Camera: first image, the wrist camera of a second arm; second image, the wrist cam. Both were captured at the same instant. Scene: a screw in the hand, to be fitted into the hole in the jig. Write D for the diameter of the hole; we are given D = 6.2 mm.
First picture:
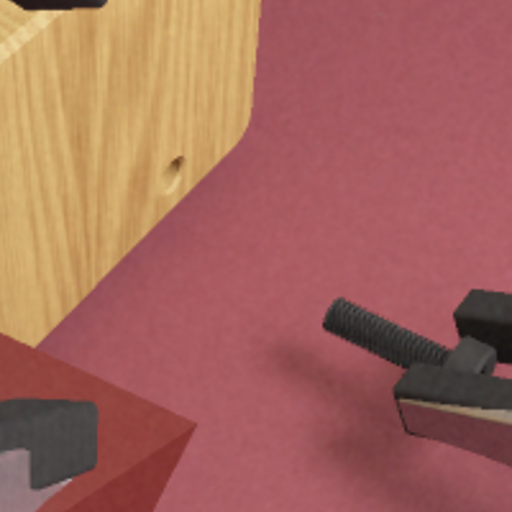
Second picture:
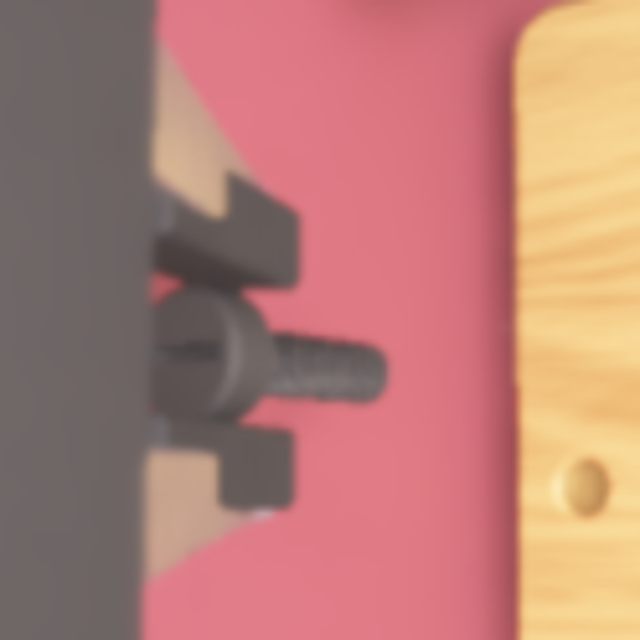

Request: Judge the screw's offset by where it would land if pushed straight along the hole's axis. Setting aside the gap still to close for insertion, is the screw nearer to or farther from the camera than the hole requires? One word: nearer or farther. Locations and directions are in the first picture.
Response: nearer
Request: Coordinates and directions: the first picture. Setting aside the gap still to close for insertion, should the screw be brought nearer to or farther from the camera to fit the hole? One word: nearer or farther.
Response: farther
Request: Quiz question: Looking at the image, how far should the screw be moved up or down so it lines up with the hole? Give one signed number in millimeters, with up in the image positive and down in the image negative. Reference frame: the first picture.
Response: +8 mm
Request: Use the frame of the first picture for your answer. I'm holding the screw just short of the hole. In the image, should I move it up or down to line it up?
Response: up
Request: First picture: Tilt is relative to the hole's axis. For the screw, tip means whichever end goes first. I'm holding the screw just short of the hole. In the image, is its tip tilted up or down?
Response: Down
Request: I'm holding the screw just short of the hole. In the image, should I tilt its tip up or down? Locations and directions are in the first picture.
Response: Up
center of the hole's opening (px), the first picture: (172, 176)
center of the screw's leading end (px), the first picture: (332, 313)
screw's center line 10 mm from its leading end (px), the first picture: (388, 340)
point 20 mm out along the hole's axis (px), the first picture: (271, 227)
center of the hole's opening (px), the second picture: (581, 487)
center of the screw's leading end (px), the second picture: (366, 373)
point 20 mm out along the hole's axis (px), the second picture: (474, 485)
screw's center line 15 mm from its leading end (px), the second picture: (264, 362)
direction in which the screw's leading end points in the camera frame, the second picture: [0.61, 0.00, 0.79]
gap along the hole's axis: 38 mm
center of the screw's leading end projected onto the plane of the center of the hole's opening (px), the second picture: (587, 394)
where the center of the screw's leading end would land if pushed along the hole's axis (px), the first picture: (136, 208)
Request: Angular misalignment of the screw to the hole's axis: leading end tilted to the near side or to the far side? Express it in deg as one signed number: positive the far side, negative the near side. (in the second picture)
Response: 4
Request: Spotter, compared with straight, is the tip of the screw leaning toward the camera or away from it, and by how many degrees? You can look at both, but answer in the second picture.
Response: Away from the camera, 4°
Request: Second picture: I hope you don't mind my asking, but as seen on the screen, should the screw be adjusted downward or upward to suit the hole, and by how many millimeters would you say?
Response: Downward, 10 mm
